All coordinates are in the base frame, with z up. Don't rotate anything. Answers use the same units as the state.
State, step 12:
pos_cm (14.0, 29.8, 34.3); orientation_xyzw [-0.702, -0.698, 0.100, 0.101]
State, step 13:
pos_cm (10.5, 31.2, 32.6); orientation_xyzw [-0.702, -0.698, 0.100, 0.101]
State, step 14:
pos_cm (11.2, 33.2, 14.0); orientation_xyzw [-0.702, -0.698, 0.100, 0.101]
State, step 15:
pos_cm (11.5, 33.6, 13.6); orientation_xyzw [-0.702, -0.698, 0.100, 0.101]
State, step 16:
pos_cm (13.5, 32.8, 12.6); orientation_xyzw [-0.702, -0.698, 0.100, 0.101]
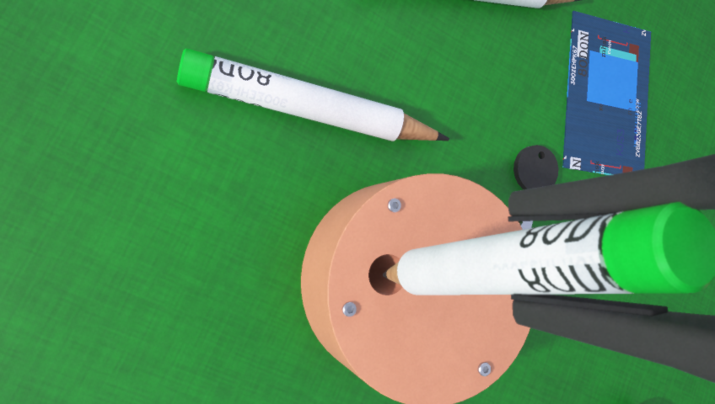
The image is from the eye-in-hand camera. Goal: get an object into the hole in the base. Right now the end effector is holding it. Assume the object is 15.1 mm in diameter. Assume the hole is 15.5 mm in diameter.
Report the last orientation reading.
[-0.702, -0.698, 0.100, 0.101]
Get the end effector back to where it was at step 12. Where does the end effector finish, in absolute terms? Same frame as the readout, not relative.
(14.0, 29.8, 34.3)
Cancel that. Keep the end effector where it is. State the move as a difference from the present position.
(0.0, 0.0, 0.0)
